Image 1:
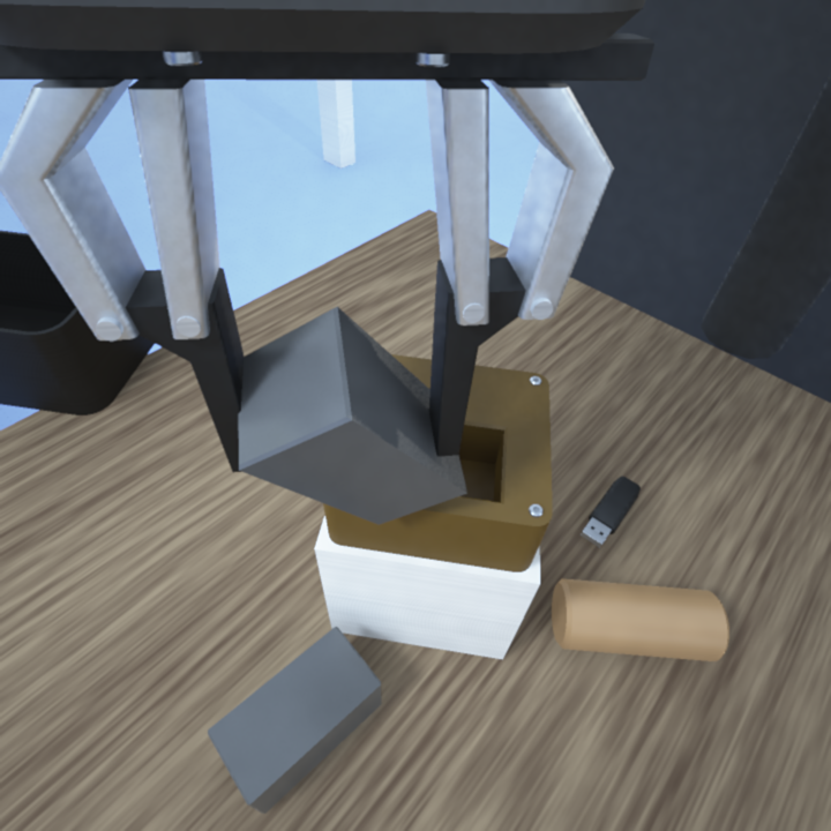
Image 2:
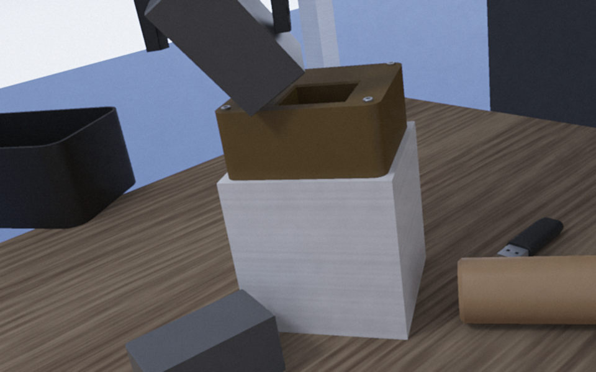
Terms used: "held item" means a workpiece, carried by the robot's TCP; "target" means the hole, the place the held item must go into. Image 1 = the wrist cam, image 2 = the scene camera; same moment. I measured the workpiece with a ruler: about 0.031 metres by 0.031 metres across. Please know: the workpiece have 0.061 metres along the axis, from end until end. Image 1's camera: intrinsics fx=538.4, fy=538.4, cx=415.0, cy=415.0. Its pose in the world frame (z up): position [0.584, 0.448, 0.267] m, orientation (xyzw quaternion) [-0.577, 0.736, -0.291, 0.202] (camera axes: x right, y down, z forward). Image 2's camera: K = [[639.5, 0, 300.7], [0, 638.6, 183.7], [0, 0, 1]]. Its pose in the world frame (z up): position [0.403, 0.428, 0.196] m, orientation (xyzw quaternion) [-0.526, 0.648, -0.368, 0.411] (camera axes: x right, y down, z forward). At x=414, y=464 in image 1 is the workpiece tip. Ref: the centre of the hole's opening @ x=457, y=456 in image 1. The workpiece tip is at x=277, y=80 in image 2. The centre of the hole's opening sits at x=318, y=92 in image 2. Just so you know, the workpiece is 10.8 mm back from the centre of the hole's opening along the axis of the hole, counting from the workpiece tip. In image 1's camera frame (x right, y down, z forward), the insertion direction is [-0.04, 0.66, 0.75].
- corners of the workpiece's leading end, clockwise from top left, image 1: x=370, y=440, x=446, y=408, x=465, y=492, x=382, y=522
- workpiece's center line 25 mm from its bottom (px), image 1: x=372, y=438
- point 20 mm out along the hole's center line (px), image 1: x=463, y=418
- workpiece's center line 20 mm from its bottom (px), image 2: x=246, y=48
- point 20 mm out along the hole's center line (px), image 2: x=312, y=49
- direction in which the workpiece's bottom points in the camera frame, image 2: [0.65, 0.61, 0.46]
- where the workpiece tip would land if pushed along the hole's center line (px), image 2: x=281, y=103
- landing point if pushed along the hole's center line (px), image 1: x=413, y=483
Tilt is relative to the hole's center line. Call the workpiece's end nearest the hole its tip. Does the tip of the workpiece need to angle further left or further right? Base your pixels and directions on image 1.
Further left
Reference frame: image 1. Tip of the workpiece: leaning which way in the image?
Right
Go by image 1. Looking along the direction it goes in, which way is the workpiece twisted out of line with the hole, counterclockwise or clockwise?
It's twisted 16° counterclockwise out of line.
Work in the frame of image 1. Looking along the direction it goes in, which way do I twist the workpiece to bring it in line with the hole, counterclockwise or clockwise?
Twist it 16° clockwise.
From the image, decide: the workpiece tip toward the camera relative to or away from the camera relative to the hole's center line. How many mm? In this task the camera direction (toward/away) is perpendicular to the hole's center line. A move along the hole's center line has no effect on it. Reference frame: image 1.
14 mm toward
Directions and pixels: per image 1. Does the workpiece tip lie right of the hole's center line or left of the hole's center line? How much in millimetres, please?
14 mm left
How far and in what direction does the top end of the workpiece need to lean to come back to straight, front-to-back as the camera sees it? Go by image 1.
21° away from the camera
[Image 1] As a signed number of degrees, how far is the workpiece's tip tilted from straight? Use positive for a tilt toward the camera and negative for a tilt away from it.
-21°
